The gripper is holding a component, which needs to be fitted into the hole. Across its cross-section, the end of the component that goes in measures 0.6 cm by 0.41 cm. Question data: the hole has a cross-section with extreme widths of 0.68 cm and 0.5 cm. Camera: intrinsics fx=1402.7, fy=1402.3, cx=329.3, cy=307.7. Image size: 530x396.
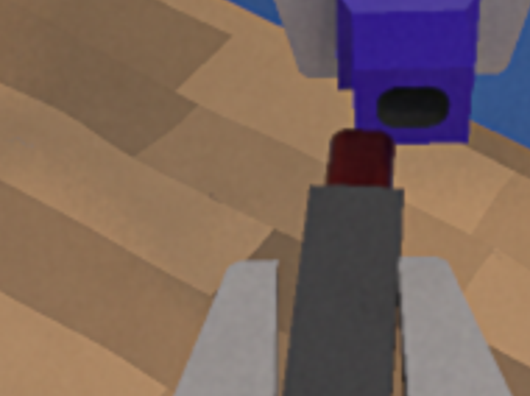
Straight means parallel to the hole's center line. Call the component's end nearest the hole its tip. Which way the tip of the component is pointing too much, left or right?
It points too much to the right.

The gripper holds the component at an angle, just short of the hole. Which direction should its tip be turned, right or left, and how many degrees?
Left, 5 degrees

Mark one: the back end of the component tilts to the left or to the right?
left

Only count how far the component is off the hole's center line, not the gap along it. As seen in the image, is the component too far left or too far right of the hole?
Too far left

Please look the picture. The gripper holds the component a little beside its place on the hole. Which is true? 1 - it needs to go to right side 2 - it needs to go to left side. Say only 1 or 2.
1

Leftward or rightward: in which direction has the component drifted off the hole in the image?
Leftward
